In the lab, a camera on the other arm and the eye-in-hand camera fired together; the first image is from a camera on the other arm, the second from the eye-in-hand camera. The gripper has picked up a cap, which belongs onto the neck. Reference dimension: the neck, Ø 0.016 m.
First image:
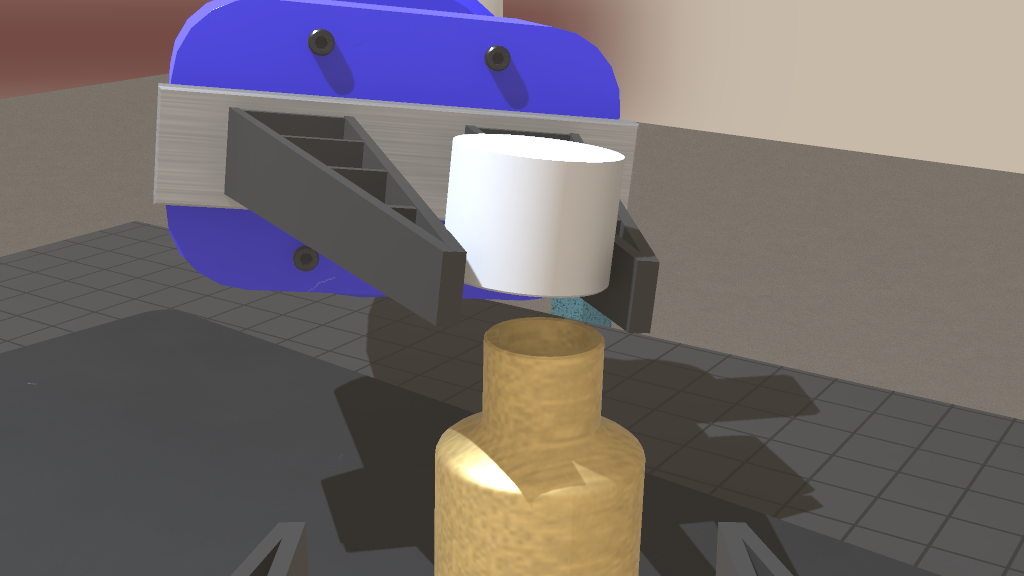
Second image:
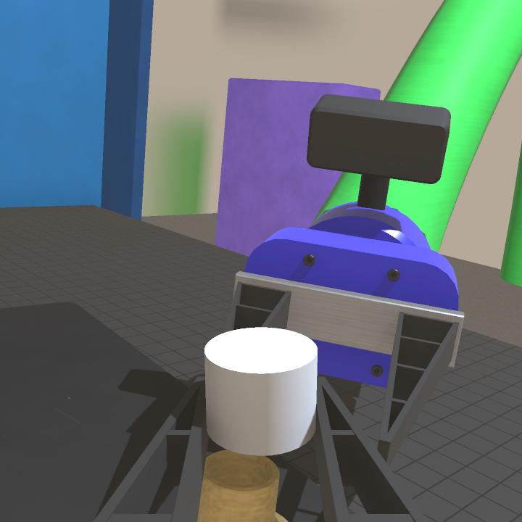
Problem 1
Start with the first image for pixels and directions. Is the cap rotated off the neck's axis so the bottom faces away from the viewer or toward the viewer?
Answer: toward
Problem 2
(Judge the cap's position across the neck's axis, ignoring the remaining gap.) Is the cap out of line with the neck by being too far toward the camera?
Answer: Yes
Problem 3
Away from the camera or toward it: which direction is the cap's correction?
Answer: Away from the camera.
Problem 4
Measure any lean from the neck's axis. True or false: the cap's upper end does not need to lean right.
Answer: true
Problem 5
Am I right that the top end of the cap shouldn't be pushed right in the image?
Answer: Yes
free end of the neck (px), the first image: (544, 336)
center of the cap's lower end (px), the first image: (524, 276)
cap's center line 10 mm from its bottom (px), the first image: (533, 199)
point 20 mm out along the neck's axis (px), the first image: (549, 188)
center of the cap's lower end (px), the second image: (261, 426)
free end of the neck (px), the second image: (240, 468)
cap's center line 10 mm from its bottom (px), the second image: (261, 380)
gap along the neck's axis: 8.9 mm
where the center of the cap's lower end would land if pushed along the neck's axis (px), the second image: (256, 466)
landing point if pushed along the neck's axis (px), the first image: (522, 341)
